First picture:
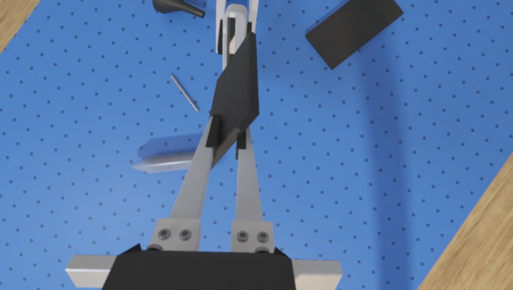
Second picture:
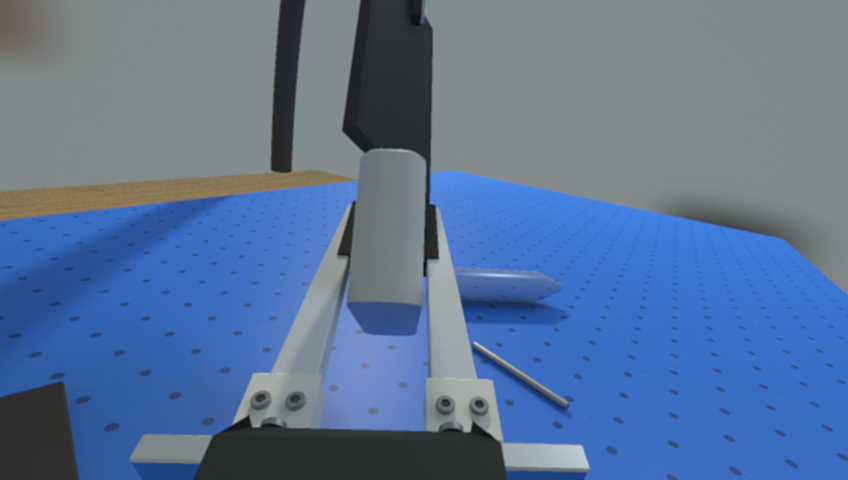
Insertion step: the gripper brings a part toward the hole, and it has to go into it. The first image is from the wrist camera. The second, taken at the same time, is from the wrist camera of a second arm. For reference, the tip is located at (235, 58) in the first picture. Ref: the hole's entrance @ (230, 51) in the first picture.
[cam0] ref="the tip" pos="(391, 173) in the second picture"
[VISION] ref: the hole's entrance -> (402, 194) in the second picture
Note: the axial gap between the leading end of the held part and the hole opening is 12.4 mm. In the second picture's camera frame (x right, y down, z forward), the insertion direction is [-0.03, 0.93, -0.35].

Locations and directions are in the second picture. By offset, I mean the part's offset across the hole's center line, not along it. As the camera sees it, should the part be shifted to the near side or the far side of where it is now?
the near side
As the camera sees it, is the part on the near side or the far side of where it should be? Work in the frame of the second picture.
the far side
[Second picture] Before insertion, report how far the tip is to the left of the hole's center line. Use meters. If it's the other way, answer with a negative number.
0.0057
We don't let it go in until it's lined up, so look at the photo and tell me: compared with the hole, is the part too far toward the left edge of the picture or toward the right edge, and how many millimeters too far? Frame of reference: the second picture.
Toward the left edge, 5.7 mm
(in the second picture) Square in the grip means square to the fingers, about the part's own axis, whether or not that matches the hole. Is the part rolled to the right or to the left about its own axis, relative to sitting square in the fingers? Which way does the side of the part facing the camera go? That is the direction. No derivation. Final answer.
Left
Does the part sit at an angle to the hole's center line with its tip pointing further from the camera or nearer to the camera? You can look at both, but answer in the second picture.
Nearer
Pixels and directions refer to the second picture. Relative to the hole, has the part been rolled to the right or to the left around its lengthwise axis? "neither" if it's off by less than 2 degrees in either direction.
Left
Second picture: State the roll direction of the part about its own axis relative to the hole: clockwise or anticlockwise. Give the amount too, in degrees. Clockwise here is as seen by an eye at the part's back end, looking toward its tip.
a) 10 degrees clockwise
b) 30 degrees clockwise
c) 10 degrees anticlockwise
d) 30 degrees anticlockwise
b
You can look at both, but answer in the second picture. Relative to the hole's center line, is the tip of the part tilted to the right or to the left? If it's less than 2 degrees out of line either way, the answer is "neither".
neither
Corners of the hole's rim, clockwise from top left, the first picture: (227, 17), (235, 17), (233, 80), (226, 80)
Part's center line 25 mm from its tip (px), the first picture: (234, 68)
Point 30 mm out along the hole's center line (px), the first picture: (229, 60)
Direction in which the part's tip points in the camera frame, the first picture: [-0.02, -0.67, 0.74]
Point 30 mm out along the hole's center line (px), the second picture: (405, 138)
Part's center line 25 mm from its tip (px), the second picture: (394, 131)
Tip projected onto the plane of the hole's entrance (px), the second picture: (389, 197)
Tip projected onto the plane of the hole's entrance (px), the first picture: (235, 54)
